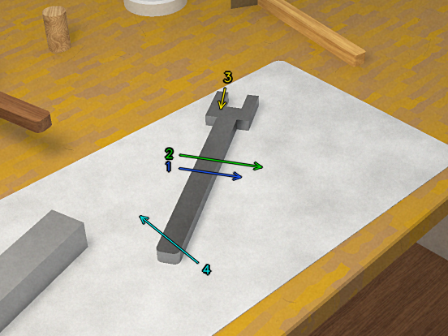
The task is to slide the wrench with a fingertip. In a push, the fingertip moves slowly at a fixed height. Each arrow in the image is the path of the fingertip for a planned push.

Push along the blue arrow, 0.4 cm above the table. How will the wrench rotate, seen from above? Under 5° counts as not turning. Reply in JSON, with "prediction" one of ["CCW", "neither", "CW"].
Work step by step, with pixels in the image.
The push goes from (179, 168) to (240, 177).
In the image, it goes mostly right.
The center of mass is at (210, 161).
The push's line passes below the center of mass.
Pushing right, below the center of mass, turns it counterclockwise.
Answer: {"prediction": "CCW"}
